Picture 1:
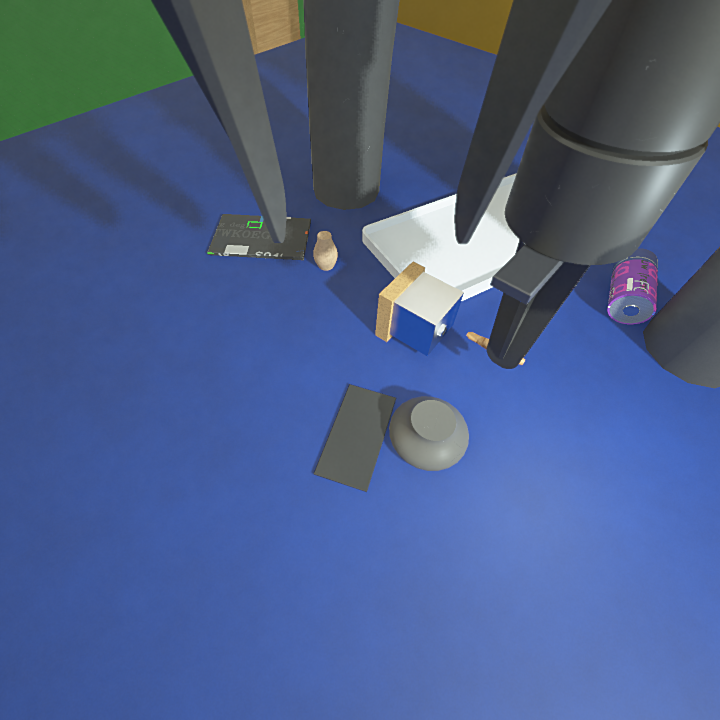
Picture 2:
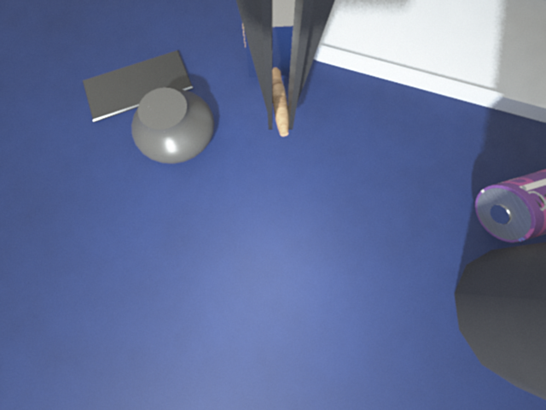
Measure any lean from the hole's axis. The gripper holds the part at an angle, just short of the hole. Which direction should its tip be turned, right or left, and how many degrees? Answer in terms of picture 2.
Right, 3 degrees

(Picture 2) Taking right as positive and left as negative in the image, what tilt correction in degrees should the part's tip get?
3°

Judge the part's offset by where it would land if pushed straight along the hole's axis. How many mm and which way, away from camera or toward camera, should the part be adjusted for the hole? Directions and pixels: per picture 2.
3 mm away from the camera.

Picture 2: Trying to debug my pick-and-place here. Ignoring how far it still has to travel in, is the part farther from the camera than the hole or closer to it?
Closer

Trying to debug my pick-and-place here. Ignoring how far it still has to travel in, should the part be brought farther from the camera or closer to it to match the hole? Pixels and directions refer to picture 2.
Farther

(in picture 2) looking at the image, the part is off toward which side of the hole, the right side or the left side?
the right side

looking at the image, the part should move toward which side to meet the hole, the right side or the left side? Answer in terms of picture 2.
the left side
